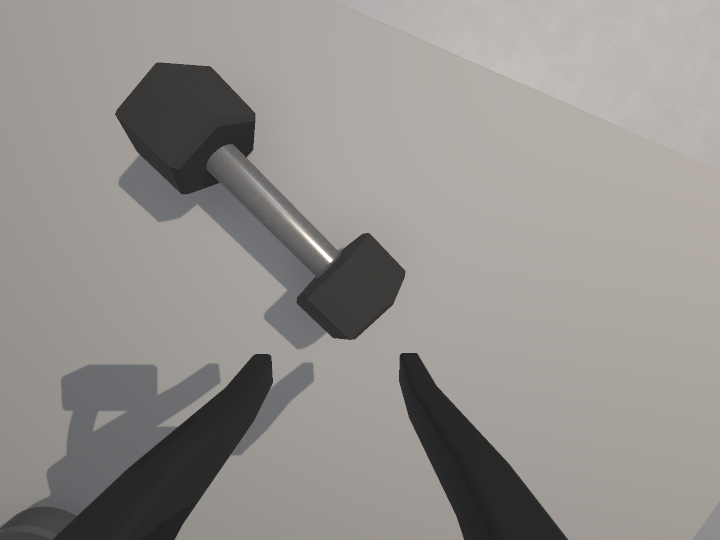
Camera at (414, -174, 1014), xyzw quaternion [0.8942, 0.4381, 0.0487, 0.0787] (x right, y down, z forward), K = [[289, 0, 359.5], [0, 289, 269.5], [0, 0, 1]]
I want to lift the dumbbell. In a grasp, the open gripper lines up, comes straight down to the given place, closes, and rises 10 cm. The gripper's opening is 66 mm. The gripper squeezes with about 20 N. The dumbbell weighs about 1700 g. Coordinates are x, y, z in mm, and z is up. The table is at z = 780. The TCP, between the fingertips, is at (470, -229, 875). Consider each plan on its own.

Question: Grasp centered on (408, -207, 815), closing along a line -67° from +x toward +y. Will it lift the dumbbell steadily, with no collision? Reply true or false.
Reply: false

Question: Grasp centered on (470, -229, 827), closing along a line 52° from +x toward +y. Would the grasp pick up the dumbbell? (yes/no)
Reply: no

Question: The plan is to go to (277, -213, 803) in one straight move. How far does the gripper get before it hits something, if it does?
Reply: About 118 mm

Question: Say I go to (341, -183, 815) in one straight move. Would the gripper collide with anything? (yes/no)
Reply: yes

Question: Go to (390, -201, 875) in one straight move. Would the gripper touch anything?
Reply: No.
